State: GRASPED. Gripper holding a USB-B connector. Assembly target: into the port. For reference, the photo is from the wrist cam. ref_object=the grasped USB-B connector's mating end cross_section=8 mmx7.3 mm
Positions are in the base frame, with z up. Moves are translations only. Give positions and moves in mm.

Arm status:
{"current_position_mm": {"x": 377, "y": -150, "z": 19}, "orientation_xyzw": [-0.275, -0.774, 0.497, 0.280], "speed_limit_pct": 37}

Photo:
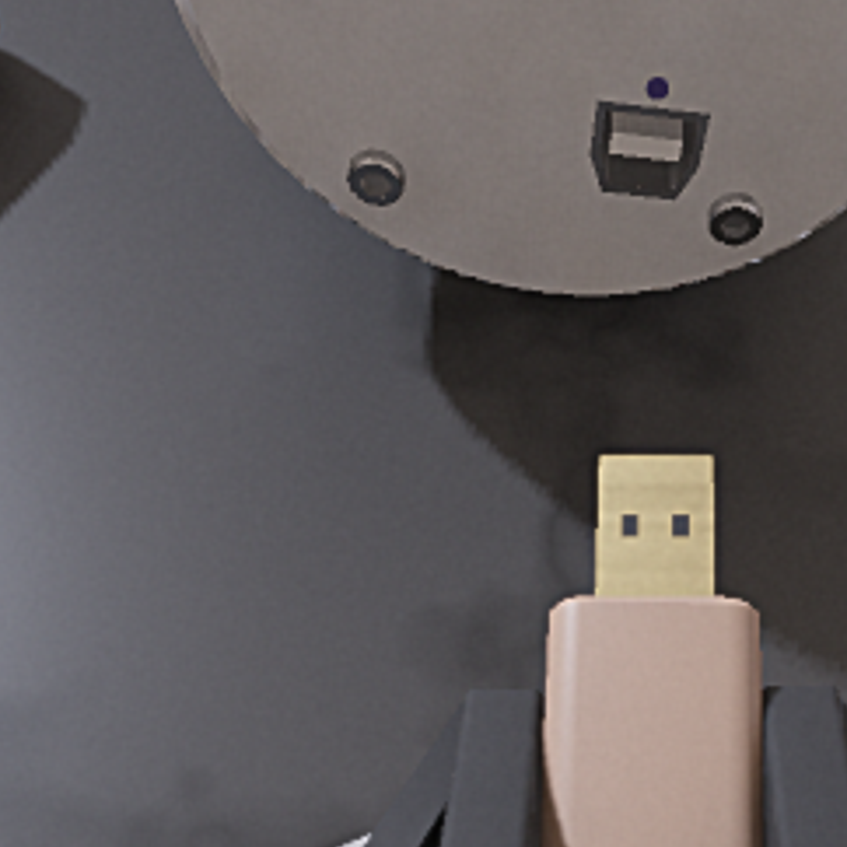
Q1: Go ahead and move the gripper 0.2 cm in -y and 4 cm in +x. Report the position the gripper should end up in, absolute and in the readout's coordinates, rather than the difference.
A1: {"x": 417, "y": -152, "z": 19}
